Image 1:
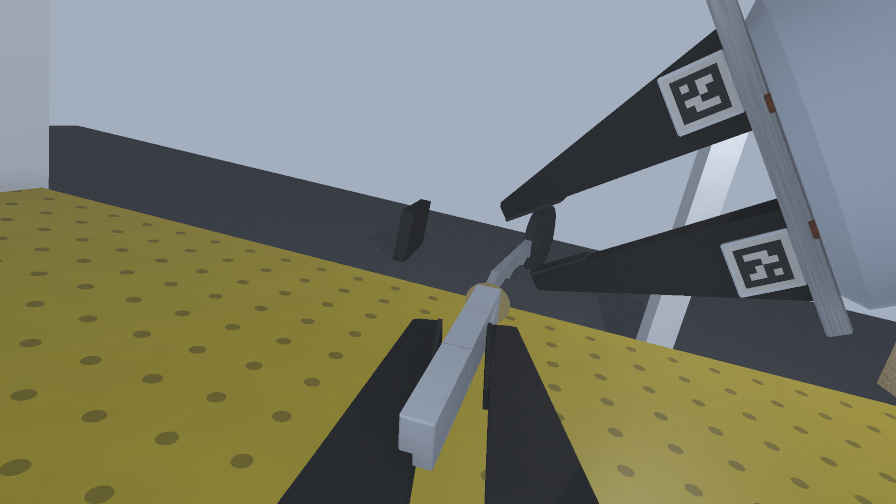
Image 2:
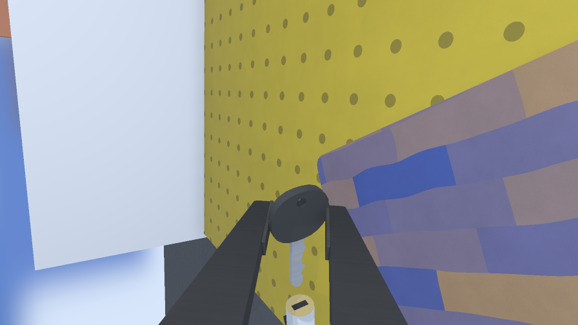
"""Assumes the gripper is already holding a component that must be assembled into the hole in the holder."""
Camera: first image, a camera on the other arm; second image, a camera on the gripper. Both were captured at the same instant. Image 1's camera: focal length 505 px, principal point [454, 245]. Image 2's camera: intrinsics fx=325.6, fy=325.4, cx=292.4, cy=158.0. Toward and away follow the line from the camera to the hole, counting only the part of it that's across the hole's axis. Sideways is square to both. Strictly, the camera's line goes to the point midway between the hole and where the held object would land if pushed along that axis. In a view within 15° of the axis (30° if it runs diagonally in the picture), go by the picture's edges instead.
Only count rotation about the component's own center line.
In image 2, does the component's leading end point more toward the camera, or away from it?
away

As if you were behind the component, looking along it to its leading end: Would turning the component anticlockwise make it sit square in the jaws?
no
